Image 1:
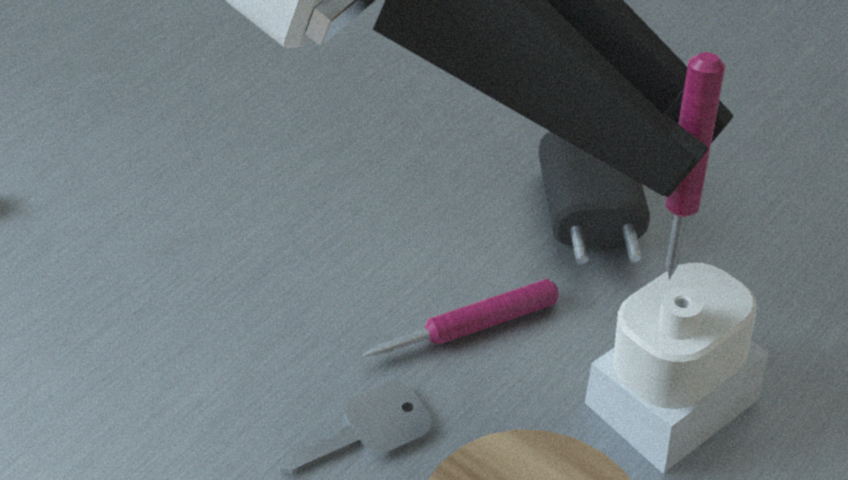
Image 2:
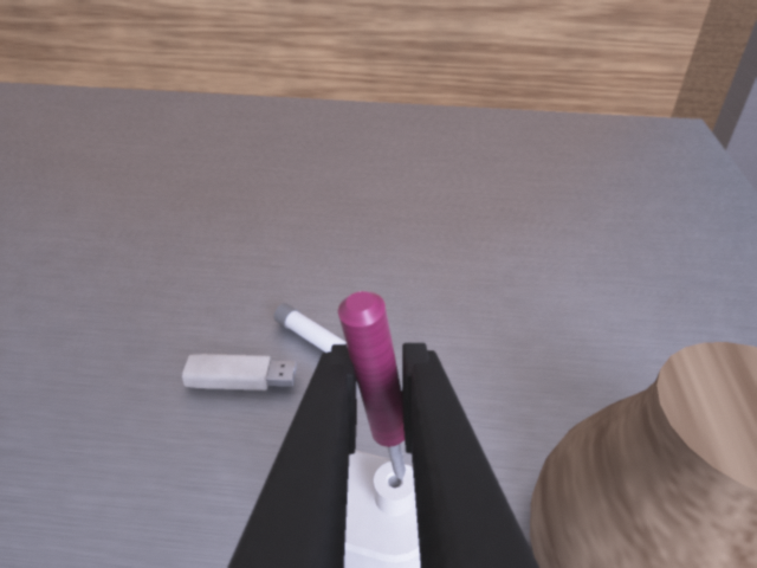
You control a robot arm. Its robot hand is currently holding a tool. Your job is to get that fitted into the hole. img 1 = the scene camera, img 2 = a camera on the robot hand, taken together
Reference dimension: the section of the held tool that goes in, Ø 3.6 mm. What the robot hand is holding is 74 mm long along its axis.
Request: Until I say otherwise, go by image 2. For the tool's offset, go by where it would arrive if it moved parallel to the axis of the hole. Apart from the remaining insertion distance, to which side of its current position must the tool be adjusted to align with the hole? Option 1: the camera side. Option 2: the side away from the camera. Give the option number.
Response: 2

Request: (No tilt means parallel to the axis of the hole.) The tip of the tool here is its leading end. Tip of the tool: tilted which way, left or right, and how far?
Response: 7° to the right

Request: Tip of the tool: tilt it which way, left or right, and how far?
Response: 7° to the left

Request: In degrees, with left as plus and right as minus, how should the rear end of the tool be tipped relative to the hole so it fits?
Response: -7°

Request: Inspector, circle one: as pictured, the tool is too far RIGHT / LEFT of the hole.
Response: Right
